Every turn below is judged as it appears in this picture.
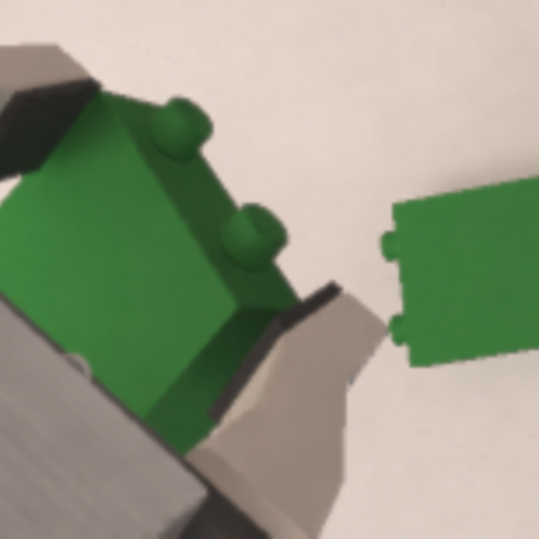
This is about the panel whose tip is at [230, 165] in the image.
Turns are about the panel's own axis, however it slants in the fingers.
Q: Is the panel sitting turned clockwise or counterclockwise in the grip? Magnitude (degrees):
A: 24 deg clockwise

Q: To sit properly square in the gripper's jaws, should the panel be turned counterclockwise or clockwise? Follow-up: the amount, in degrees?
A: 24 deg counterclockwise
